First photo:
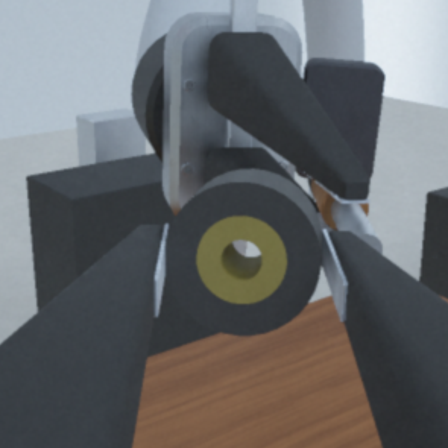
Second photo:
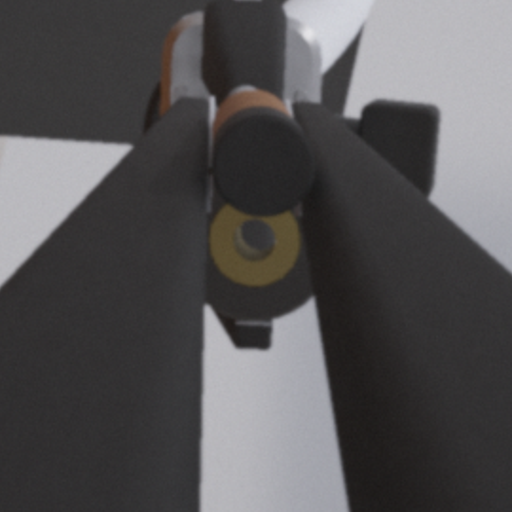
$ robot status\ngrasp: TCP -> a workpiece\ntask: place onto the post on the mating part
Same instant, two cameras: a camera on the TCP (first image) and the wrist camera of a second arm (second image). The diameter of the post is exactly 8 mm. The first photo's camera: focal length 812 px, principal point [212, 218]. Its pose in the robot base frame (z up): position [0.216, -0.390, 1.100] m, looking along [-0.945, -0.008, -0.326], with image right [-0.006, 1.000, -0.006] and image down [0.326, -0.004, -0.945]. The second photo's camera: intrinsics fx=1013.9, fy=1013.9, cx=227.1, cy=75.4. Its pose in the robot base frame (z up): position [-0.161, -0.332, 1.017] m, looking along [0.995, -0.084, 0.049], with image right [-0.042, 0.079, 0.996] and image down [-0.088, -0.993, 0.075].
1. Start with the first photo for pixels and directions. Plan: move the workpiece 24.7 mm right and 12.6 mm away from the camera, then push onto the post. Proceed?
Not yet. Tilt the workpiece's tail end 5° right and 9° away from the camera, pivoting on its leading end. Then make that move, and push it straight on.
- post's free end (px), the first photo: [365, 250]
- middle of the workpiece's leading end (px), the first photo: [250, 238]
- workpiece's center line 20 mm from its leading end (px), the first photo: [241, 259]
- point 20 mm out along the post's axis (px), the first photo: [382, 282]
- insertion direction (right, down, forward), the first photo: [0.01, -0.30, 0.95]
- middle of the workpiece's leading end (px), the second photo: [254, 240]
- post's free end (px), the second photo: [245, 106]
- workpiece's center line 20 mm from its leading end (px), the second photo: [259, 230]
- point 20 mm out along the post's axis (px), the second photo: [241, 95]
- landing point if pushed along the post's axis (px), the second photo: [255, 244]
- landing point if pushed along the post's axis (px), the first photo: [250, 233]
